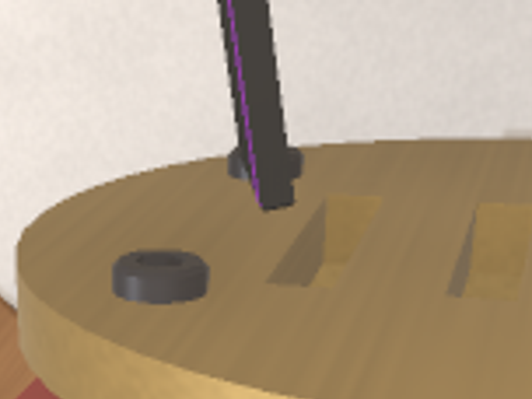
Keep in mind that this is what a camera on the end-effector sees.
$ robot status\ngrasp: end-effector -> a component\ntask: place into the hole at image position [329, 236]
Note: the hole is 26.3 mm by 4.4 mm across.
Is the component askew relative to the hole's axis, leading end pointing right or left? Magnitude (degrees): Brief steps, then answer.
Leading end at (265, 181)
10 mm back along its center line: (242, 16)
If it were straight, that would be at (273, 13)
The difference has a component of 30.8 px left
At about 15.73 px/mm, that's 30.8 / 15.73 = 2.0 mm
Its rear end leans asin(2.0 / 10) = 12° that way, so its leading end points right
Final answer: right, 12 degrees
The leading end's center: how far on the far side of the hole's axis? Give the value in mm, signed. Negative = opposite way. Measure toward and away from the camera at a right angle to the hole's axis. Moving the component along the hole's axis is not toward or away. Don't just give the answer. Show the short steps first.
Leading end at (265, 181), hole at (329, 236)
Gap along the axis ≈ 4.0 mm
Pushed straight in, it lands at (263, 244)
Its miss has a component of 9.6 px to the near side
Scale that way ≈ 3.57 px/mm
Offset = 9.6 / 3.57 = 2.7 mm
Final answer: -2.7
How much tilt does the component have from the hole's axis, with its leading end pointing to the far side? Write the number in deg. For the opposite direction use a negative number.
-3
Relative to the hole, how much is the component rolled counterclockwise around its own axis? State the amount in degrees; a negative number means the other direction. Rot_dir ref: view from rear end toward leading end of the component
+15
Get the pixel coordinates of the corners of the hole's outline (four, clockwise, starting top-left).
(327, 193), (384, 197), (332, 288), (264, 283)
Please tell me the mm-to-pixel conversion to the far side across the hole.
3.5
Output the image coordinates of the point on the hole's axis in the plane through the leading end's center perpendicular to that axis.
(334, 174)
